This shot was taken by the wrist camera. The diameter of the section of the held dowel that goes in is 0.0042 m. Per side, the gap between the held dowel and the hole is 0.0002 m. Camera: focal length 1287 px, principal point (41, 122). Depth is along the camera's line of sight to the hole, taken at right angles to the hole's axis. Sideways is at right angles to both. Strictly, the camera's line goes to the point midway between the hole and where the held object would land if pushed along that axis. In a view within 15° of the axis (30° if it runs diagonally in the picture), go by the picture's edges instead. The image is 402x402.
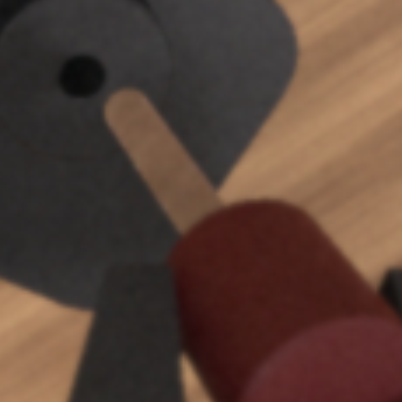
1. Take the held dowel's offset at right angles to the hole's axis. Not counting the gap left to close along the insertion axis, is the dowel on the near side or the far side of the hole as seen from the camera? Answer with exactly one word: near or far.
far

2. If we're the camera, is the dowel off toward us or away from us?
away from us

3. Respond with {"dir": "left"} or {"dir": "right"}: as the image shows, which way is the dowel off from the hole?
{"dir": "right"}

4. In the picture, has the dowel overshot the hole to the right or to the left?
It has overshot to the right.

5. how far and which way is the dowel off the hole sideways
3 mm right

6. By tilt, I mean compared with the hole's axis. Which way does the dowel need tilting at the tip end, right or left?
Right

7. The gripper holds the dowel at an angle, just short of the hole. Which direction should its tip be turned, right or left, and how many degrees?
Right, 6 degrees

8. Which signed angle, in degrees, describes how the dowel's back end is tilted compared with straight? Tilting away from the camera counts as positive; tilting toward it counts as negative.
+4°
